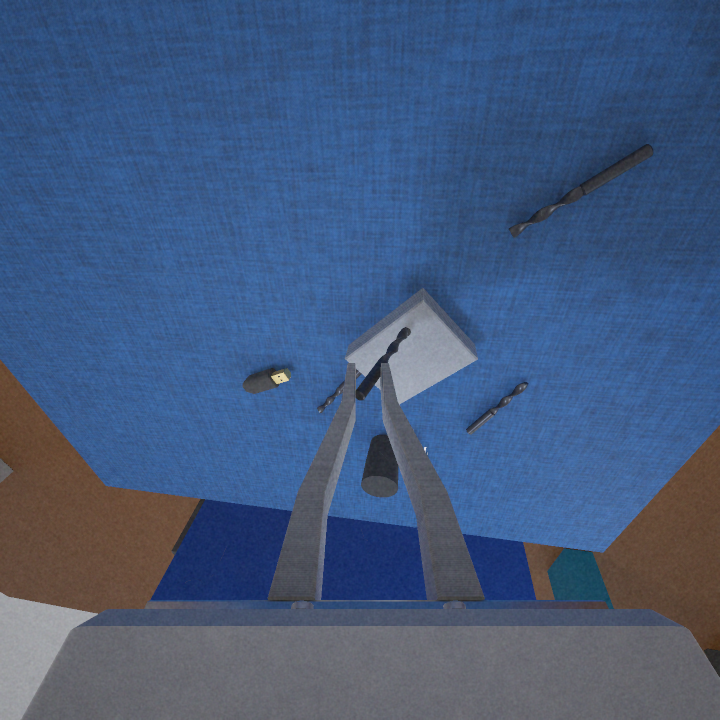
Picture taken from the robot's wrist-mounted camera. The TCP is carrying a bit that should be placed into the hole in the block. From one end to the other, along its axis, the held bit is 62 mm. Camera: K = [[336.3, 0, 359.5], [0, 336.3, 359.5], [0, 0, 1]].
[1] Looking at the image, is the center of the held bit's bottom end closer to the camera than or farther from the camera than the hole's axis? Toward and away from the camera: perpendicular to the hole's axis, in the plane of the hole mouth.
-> closer
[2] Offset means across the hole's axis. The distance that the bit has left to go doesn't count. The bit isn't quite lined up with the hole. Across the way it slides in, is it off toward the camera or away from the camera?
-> toward
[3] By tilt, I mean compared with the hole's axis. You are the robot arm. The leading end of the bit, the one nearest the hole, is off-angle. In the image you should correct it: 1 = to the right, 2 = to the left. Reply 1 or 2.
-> 2
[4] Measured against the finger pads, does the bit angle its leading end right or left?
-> right
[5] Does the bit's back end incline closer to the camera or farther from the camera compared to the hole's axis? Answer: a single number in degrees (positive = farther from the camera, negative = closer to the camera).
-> 1
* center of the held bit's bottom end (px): [406, 331]
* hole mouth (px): [405, 332]
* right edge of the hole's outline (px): [410, 332]
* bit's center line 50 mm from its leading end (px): [369, 381]
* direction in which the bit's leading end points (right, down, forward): [0.45, -0.56, 0.69]
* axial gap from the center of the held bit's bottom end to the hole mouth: 3 mm
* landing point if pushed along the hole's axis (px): [406, 328]
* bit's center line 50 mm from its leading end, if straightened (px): [402, 386]
